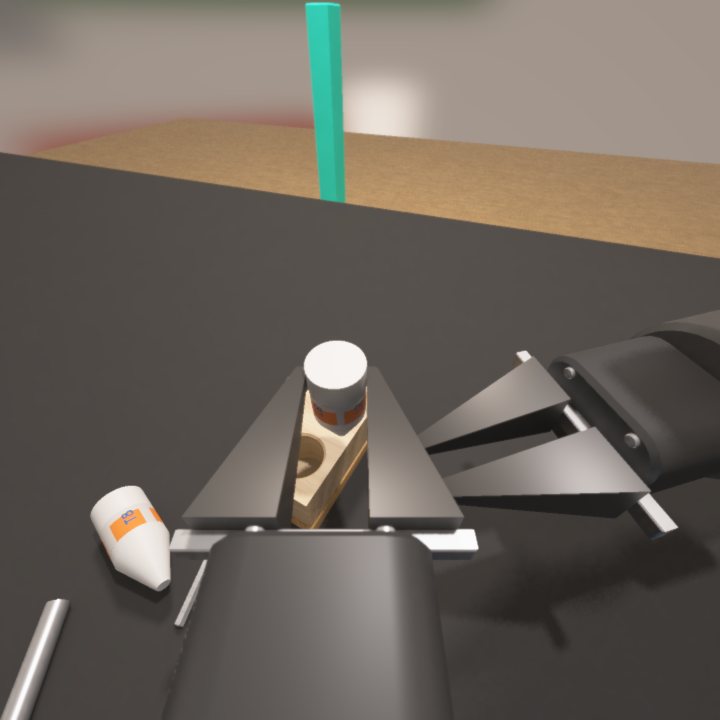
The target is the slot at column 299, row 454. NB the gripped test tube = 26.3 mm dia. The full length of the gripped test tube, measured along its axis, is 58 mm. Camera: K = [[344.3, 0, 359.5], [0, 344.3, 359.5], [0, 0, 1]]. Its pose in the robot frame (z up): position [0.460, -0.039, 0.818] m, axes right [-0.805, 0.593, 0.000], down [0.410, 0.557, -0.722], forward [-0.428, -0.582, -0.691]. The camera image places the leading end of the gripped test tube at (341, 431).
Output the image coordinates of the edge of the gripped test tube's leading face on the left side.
(335, 432)

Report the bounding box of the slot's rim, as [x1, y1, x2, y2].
[275, 434, 323, 477]

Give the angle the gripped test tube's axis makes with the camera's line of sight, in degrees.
29

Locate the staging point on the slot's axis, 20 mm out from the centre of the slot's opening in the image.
(295, 434)

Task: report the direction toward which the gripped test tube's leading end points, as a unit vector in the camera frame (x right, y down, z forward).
[0.00, 0.65, 0.76]

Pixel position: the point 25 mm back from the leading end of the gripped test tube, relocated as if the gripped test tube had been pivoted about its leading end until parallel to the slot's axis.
(339, 402)

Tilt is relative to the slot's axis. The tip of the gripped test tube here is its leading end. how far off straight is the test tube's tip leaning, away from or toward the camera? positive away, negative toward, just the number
+6°

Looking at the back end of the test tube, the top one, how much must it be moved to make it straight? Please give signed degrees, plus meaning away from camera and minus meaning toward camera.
+6°

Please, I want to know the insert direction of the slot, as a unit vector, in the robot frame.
[0.00, 0.00, -1.00]

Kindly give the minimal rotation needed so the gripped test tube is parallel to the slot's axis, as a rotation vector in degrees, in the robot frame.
[5, -4, 0]

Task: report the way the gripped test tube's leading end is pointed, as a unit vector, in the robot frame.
[-0.06, -0.08, -0.99]

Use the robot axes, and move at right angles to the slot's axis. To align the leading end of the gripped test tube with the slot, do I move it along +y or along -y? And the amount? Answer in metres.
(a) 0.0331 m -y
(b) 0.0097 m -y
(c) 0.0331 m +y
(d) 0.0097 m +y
b
